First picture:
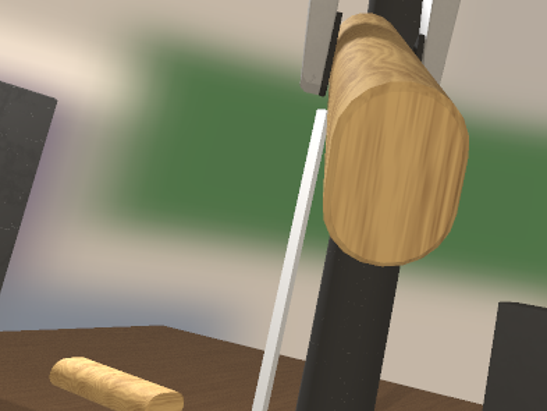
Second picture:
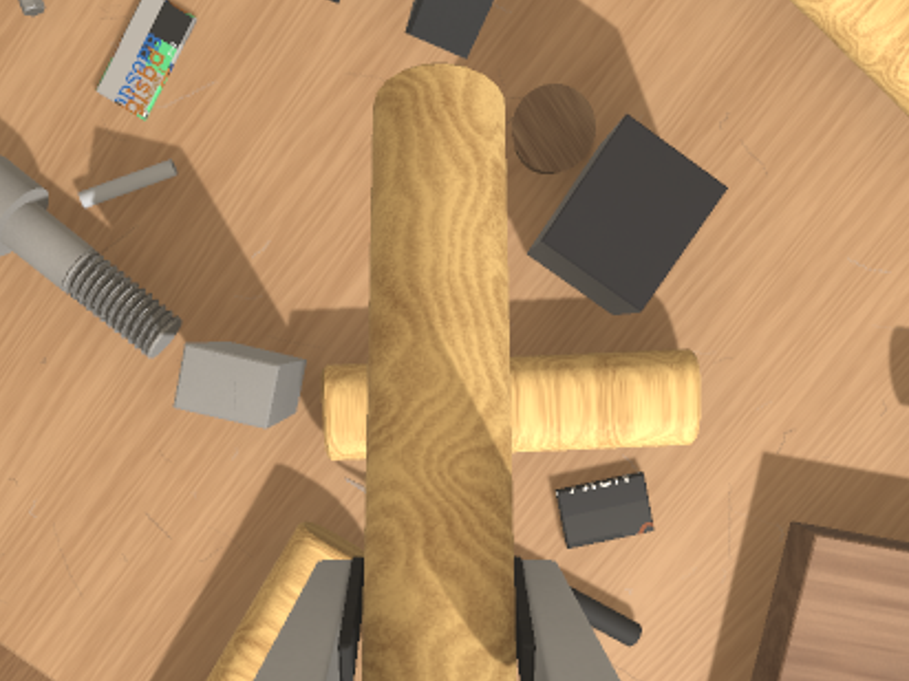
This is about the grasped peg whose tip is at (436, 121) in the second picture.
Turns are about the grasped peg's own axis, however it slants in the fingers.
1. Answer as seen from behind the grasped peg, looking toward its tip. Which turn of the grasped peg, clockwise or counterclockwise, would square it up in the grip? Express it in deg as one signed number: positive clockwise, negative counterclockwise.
-5
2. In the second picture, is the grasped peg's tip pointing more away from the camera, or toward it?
away
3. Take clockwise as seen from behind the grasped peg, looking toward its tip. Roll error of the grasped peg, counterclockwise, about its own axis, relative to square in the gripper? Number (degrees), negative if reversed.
-5
